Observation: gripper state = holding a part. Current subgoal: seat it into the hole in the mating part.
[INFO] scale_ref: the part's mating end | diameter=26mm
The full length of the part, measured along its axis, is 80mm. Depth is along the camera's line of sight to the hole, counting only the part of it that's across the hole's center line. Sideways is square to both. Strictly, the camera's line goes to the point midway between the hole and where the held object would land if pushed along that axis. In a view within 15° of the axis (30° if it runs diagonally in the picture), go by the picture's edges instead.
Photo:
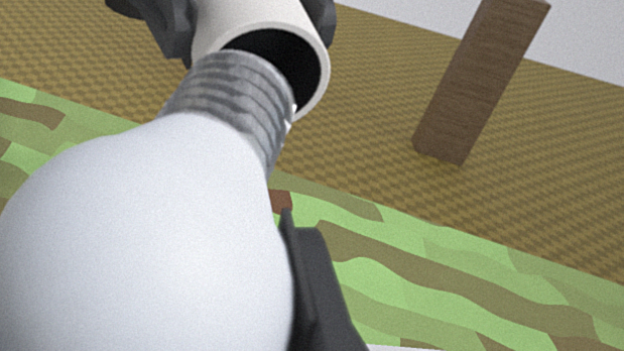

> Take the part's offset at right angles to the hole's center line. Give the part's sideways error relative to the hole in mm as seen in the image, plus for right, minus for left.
-6 mm
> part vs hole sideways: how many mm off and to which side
6 mm, left
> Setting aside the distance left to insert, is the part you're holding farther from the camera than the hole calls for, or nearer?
Nearer
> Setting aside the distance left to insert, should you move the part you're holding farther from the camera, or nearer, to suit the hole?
Farther
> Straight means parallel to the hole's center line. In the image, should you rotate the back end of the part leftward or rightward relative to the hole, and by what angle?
Rightward, 25°
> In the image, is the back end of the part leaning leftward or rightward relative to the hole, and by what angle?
Leftward, 25°
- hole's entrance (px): (263, 78)
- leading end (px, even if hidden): (239, 96)
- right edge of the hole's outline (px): (320, 61)
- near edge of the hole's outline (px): (248, 31)
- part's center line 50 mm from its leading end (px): (150, 258)
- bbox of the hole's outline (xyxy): [205, 28, 321, 124]
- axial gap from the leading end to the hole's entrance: 8 mm
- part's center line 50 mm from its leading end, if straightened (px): (288, 271)
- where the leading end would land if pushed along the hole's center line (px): (233, 76)
